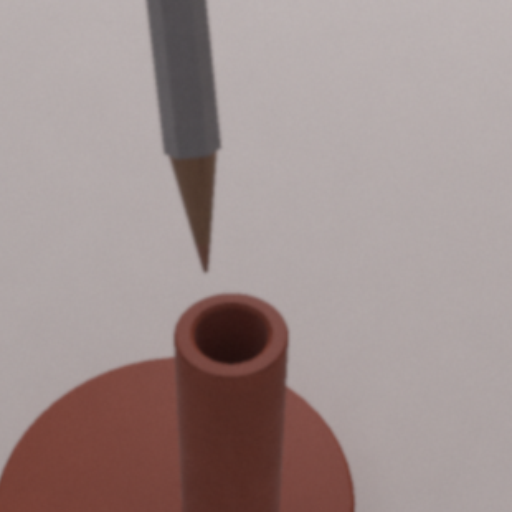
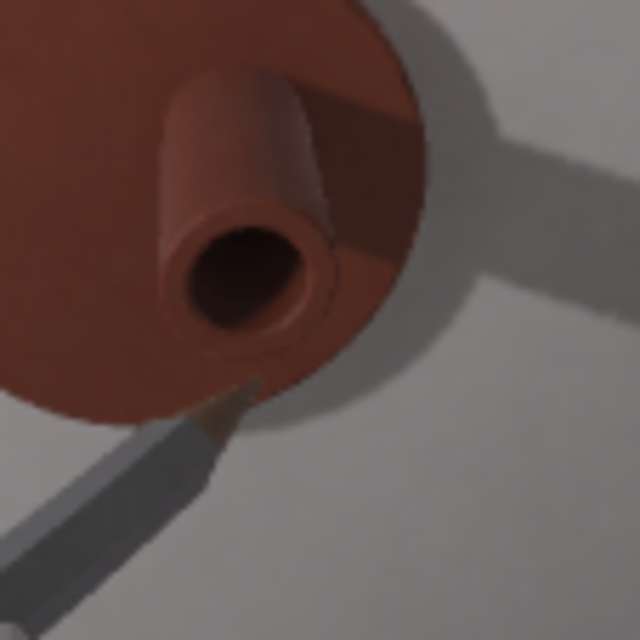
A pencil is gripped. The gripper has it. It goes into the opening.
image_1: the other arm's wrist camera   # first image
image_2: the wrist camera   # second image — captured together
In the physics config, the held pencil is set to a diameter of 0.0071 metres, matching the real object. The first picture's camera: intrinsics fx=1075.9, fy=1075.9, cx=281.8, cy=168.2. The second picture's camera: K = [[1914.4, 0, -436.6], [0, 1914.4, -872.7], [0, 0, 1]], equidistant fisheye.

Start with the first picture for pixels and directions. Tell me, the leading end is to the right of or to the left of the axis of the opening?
Left
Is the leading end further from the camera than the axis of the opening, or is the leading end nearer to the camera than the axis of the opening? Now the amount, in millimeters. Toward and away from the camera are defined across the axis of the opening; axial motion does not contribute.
1.6 mm nearer
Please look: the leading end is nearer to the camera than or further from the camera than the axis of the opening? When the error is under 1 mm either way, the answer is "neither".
Nearer
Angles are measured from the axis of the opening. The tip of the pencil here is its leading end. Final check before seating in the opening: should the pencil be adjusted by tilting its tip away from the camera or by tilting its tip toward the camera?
It should be adjusted by tilting its tip 24° away from the camera.
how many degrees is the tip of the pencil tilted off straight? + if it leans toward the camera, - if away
+24°
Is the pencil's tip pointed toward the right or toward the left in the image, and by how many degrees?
Toward the right, 5°
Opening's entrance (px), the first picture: [231, 332]
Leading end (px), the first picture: [205, 271]
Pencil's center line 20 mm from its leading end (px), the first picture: [189, 118]
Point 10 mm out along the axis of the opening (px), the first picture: [231, 280]
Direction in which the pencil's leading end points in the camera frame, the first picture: [0.08, 0.96, 0.28]
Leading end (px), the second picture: [259, 379]
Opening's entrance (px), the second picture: [248, 282]
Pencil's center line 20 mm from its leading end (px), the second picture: [151, 476]
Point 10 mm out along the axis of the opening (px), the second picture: [252, 325]
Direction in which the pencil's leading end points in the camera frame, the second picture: [0.67, 0.18, 0.72]
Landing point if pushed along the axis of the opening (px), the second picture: [254, 318]
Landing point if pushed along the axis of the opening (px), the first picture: [207, 342]
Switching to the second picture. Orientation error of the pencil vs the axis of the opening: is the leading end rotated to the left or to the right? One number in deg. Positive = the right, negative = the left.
24
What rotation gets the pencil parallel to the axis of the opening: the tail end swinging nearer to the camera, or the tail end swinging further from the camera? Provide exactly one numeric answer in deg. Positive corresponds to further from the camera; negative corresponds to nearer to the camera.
4
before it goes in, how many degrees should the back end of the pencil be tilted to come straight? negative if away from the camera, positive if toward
-4°
